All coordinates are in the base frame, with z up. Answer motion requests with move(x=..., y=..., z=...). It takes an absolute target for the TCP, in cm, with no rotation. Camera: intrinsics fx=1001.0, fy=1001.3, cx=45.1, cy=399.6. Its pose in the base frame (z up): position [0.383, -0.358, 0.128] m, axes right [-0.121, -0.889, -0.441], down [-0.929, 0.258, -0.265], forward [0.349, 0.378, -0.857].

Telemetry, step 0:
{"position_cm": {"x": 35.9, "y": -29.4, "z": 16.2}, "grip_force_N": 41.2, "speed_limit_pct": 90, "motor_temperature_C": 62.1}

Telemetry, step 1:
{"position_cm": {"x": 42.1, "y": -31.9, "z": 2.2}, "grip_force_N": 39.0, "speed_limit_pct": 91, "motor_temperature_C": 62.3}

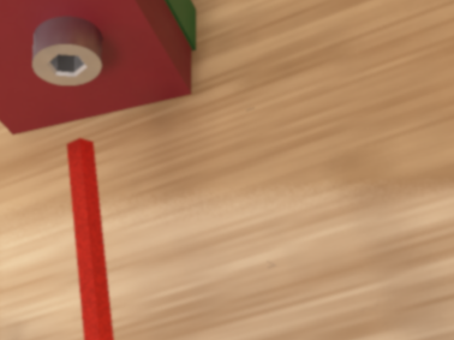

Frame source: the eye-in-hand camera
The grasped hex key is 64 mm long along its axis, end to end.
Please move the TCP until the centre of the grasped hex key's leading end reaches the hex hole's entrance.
move(x=43.6, y=-31.8, z=1.9)
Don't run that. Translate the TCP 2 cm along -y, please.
move(x=42.1, y=-33.9, z=2.2)
